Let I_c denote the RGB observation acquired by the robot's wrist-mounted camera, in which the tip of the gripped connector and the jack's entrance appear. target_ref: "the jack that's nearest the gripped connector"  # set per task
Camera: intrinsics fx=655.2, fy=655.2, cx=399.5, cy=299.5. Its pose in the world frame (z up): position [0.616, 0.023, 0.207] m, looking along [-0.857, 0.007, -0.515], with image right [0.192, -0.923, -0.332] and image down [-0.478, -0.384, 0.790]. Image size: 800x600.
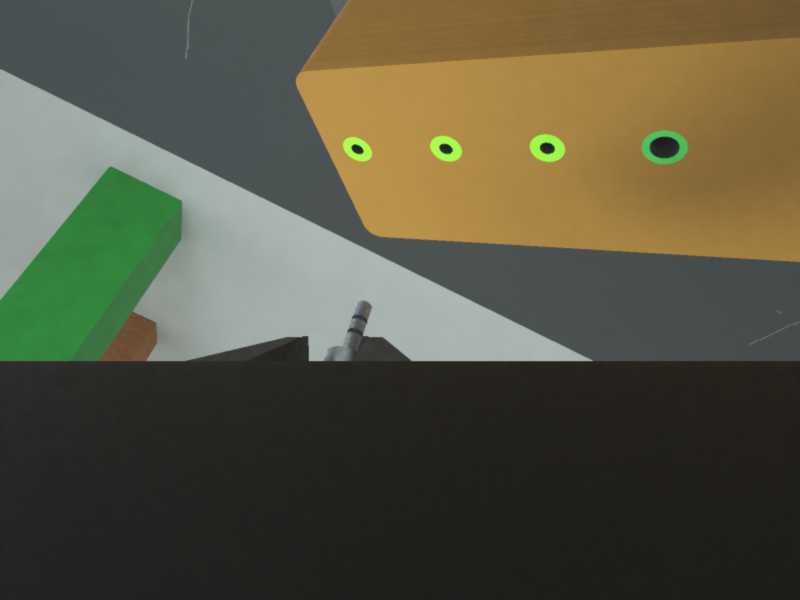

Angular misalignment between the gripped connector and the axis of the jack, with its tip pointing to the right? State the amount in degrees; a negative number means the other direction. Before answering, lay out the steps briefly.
Tip at [365, 303]
10 mm back along its center line: [352, 341]
If it were straight, that would be at [348, 340]
The difference has a component of 4.0 px to the right
At about 4.63 px/mm, that's 4.0 / 4.63 = 0.9 mm
Its back end leans asin(0.9 / 10) = 5° that way, so its tip points to the left
Final answer: -5
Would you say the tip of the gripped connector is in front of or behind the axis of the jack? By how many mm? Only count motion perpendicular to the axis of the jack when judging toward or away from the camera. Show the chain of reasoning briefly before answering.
Tip at [365, 303], jack at [446, 148]
Gap along the axis ≈ 59.9 mm
Pushed straight in, it lands at [444, 128]
Its miss has a component of 18.1 px toward the viewer
Scale that way ≈ 2.66 px/mm
Offset = 18.1 / 2.66 = 6.8 mm
Final answer: In front, 6.8 mm
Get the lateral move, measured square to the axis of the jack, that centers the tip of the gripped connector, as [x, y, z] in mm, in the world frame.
[-6.9, -2.3, 0.0]
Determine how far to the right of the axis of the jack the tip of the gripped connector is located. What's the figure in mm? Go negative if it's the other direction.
-2.6
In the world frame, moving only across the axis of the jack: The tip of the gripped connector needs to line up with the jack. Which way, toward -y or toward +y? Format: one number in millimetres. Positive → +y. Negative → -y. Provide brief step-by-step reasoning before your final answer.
Move to the right ≈ 2.6 mm, along [-0.05, -1.00, 0.00]
Move away from the viewer ≈ 6.8 mm, along [-1.00, 0.05, 0.00]
y: 2.6 × -1.0 + 6.8 × 0.05 = -2.3 mm
Final answer: -2.3
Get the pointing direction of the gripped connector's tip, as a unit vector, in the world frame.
[-0.02, 0.09, -1.00]
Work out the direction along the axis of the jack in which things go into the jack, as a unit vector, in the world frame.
[0.00, 0.00, -1.00]
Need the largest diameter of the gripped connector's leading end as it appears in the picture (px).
11 px
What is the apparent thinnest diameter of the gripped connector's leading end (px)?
6 px
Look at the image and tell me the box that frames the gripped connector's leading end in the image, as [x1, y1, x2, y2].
[360, 300, 370, 306]
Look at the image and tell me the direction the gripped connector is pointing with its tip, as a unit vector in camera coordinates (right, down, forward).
[0.25, -0.81, 0.53]
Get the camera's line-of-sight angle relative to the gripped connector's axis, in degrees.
59 degrees
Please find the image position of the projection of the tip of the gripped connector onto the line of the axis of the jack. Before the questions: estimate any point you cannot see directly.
[369, 321]
